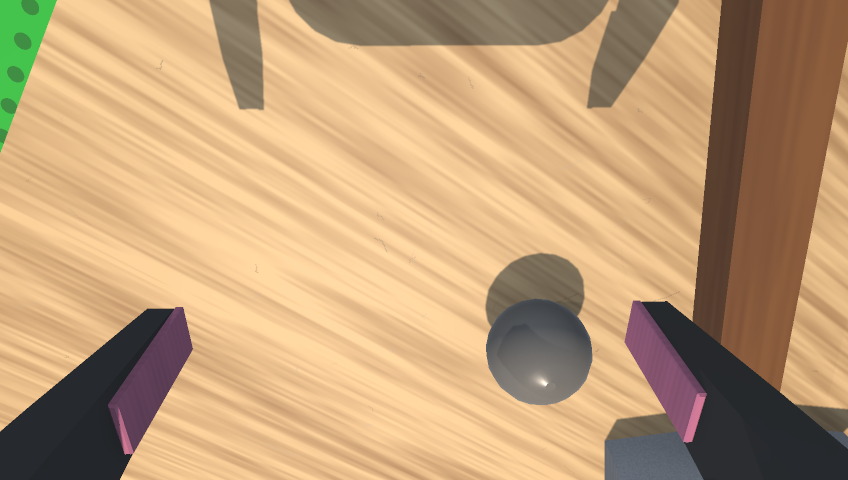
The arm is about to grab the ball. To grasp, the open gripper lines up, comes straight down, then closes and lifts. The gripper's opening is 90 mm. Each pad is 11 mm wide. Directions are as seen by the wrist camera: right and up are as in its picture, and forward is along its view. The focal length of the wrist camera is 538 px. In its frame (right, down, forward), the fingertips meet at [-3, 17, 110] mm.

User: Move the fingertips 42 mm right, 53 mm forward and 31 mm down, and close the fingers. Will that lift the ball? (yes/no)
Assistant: no

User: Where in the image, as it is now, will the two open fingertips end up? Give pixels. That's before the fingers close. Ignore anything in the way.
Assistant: [406, 403] and [700, 397]
